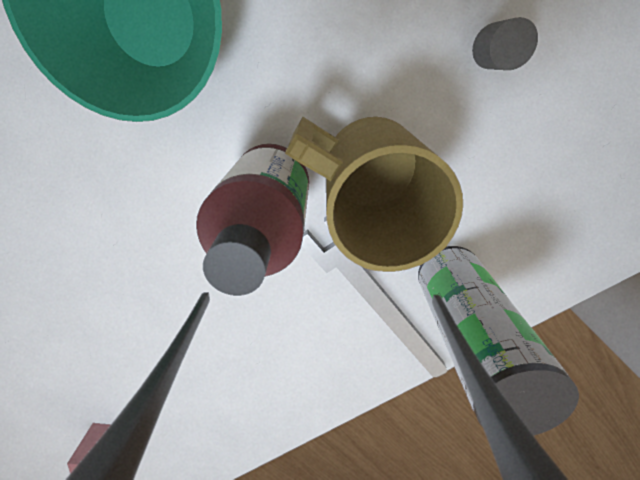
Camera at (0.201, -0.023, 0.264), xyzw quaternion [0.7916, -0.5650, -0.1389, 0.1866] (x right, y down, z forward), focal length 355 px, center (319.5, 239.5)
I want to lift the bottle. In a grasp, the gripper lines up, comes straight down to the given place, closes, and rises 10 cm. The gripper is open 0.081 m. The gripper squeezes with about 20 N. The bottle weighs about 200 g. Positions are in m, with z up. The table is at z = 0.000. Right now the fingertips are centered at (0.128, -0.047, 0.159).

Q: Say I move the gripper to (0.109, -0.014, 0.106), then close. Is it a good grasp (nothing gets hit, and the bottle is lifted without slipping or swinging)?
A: Yes.
